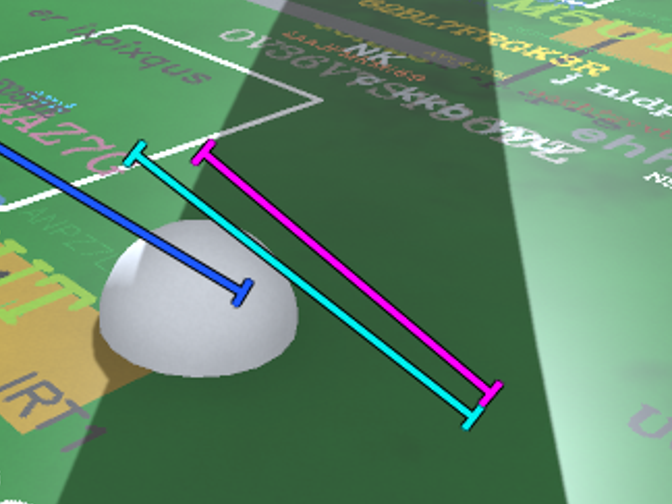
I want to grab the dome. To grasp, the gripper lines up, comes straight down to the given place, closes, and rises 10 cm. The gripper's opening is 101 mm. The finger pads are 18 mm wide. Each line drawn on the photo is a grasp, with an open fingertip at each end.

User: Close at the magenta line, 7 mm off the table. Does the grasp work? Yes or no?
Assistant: No
